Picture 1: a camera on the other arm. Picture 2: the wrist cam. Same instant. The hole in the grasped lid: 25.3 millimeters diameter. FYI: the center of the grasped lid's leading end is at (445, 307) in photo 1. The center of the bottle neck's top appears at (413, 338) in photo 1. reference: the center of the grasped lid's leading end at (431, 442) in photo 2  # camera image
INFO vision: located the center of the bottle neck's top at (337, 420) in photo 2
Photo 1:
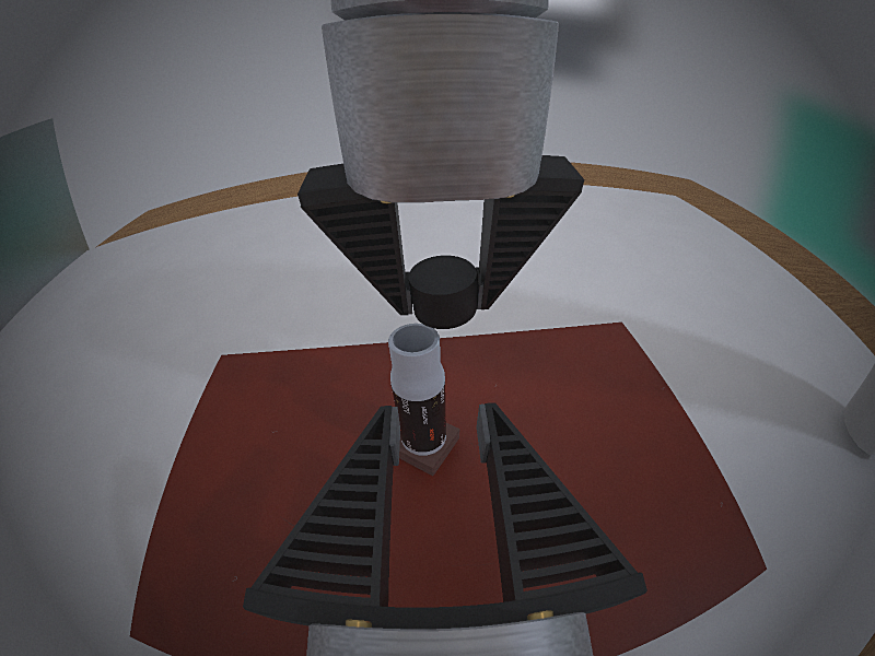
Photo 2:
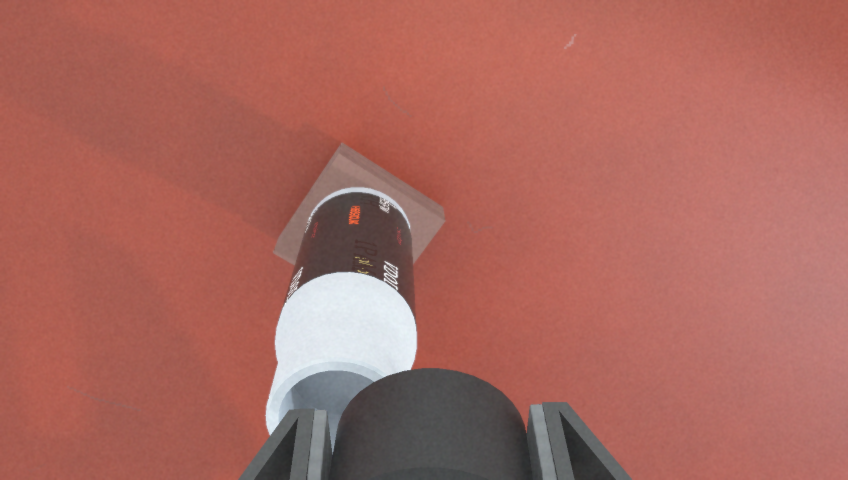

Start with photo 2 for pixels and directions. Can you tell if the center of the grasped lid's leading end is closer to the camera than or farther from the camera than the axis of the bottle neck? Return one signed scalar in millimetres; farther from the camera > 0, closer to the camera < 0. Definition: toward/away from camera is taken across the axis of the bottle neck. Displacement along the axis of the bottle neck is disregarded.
-5.6
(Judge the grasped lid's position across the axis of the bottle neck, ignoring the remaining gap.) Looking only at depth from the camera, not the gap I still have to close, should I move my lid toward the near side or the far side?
Toward the far side.
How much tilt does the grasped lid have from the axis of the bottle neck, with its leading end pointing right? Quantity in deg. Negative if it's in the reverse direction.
+2.9
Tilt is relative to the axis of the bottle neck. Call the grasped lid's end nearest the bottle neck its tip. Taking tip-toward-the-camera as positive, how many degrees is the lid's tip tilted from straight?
6.3 degrees
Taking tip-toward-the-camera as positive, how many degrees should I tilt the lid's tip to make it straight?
-6.3 degrees
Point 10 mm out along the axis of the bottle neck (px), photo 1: (412, 320)
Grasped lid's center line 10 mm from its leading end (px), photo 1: (443, 290)
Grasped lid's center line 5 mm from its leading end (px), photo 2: (431, 467)
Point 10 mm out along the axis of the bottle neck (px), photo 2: (332, 459)
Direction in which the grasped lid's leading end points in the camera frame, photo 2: [0.02, -0.48, 0.88]
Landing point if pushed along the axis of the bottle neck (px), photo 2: (428, 393)
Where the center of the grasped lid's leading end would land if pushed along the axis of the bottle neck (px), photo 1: (445, 329)
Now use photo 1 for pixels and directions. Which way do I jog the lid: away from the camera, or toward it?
toward
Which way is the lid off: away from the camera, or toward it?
away
